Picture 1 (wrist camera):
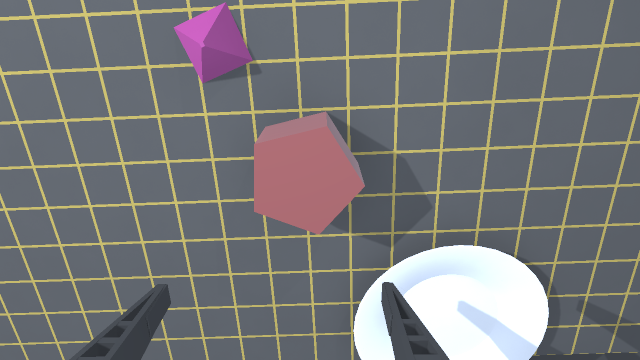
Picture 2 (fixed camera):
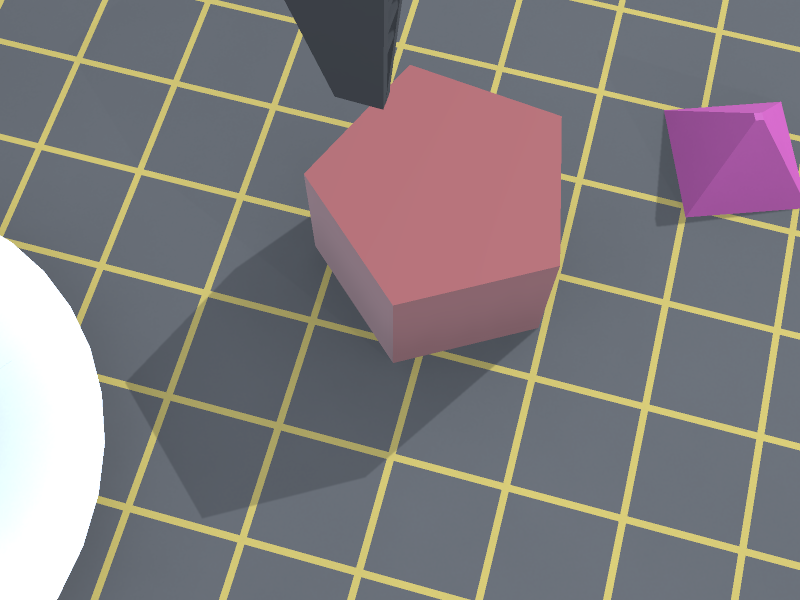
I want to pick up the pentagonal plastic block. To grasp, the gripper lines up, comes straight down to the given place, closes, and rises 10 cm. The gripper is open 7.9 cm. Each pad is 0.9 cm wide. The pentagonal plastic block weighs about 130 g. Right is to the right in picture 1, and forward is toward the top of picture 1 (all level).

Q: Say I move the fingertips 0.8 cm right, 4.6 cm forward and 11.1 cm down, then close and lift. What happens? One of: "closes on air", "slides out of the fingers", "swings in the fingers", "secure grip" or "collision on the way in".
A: slides out of the fingers
